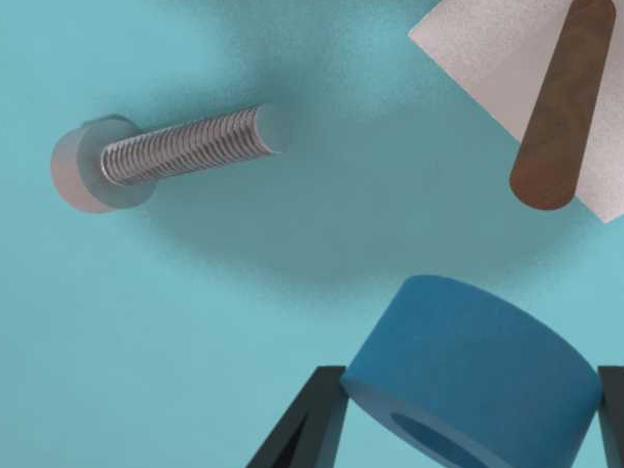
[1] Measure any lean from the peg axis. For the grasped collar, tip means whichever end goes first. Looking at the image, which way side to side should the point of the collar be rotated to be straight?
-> Left
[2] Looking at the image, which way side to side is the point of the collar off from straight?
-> Right
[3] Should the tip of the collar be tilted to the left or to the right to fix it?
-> The tip should be tilted to the left.
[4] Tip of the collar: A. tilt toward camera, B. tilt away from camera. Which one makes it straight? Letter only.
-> B
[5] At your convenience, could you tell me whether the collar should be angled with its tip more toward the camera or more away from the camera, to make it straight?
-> Away
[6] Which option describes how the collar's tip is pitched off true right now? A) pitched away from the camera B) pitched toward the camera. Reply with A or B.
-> B
